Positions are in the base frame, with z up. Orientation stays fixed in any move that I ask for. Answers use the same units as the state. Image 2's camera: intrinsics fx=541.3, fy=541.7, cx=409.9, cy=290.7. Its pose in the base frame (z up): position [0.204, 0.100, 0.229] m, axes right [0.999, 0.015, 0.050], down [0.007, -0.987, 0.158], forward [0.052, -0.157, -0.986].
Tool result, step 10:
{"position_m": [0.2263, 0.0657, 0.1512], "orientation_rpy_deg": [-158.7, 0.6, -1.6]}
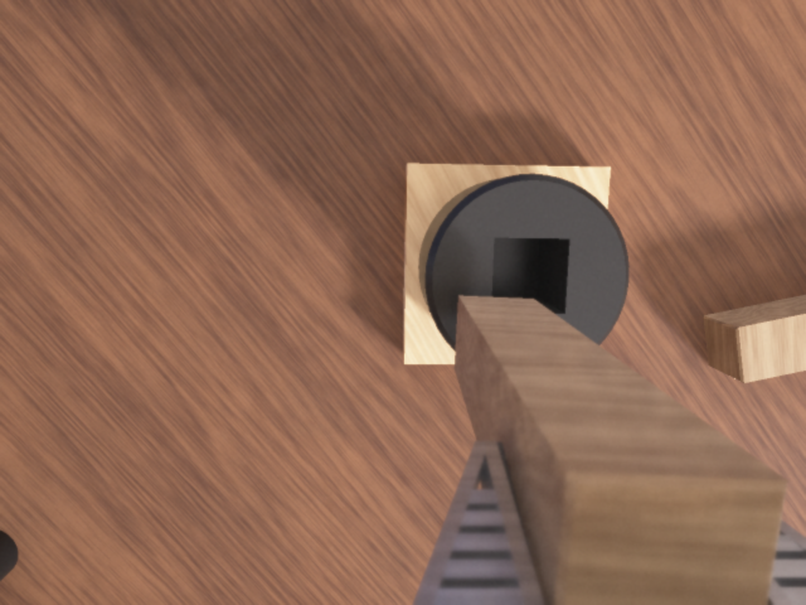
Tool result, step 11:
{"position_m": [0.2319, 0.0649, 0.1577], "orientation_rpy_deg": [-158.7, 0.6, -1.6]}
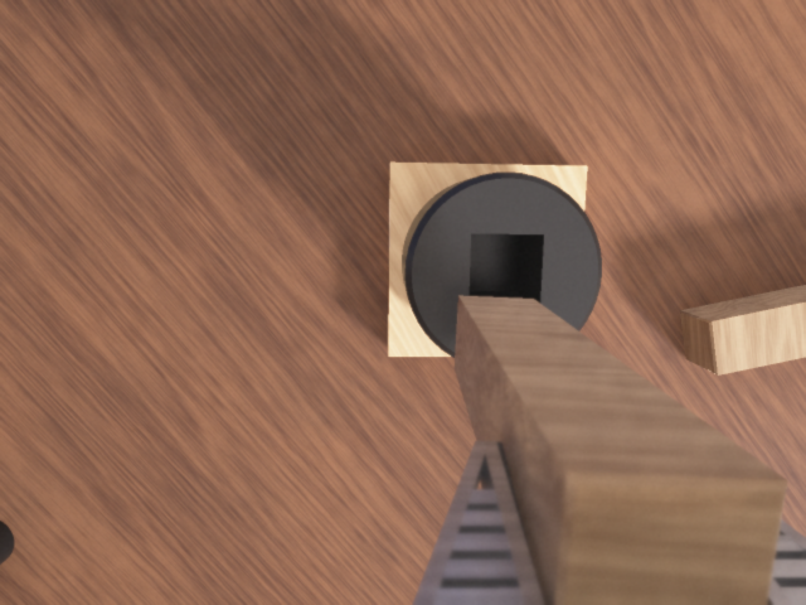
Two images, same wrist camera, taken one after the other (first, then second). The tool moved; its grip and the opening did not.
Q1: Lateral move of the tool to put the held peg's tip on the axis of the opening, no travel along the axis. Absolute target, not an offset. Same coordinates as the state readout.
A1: [0.2384, 0.0806, 0.1577]
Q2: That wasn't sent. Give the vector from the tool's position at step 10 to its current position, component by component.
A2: [0.0056, -0.0008, 0.0065]
